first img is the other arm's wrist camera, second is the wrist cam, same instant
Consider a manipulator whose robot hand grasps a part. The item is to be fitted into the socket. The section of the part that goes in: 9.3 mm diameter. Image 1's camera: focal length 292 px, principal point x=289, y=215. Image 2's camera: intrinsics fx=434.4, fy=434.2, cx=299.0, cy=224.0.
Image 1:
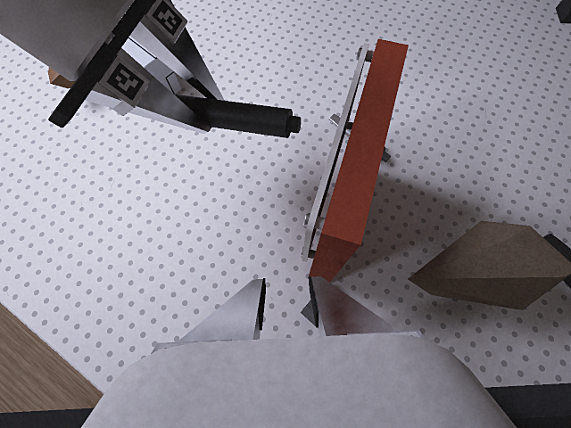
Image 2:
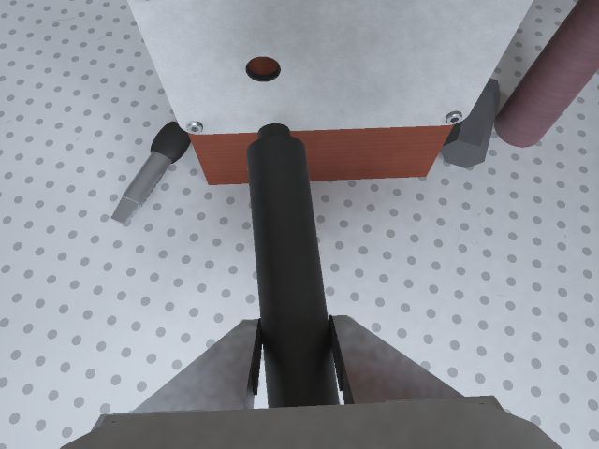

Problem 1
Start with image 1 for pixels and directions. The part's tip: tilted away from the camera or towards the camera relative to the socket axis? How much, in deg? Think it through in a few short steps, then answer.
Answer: Tip at x=299, y=125
50 mm back along its center line: x=218, y=114
If it were straight, that would be at x=219, y=104
The difference has a component of 0.8 px away from the camera
At about 0.72 px/mm, that's 0.8 / 0.72 = 1.1 mm
Its back end leans asin(1.1 / 50) = 1° that way, so its tip points towards the camera
So: 1° towards
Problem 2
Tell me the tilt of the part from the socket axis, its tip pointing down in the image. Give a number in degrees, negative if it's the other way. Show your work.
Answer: Tip at x=299, y=125
50 mm back along its center line: x=218, y=114
If it were straight, that would be at x=219, y=104
The difference has a component of 9.2 px down in the image
At about 1.74 px/mm, that's 9.2 / 1.74 = 5.3 mm
Its back end leans asin(5.3 / 50) = 6° that way, so its tip points up in the image
So: -6
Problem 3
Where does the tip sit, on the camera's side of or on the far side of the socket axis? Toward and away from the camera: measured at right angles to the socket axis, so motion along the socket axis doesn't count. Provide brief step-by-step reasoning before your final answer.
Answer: Image 1: tip at x=299, y=125, socket at x=339, y=131
Image 2: tip at x=273, y=131, socket at x=263, y=69
Let g be the gap along the axis, d the offset away from image 1's camera, and s the offset downward in image 1
s ≈ 2.0 mm
In image 1 it looks 23.2 mm out along the axis: 1.0 g - 0.03 d = 23.2
In image 2 it looks 16.5 mm out along the axis: 0.73 g + 0.57 d + 0.38 s = 16.5
Solving: g = 23.1 mm, d = -2.0 mm
So: Camera's side
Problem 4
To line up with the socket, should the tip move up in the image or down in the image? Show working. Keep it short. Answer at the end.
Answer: Tip at x=299, y=125, socket at x=339, y=131
Gap along the axis ≈ 23.1 mm
Pushed straight in, it lands at x=338, y=135
Its miss has a component of 3.7 px down in the image
Scale that way ≈ 1.85 px/mm
Offset = 3.7 / 1.85 = 2.0 mm
So: Up
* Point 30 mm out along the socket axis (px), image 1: x=289, y=118
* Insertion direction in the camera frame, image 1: [0.95, 0.28, -0.12]
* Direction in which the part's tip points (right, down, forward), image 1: [0.97, 0.18, -0.17]
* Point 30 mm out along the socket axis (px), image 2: x=264, y=153
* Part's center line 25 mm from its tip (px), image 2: x=282, y=214
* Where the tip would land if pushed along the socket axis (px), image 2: x=272, y=68
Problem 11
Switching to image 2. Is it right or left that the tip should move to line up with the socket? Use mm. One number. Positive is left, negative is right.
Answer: 2.7
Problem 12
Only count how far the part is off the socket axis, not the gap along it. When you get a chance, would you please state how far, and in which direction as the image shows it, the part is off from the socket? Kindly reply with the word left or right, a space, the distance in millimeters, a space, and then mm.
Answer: right 2.7 mm
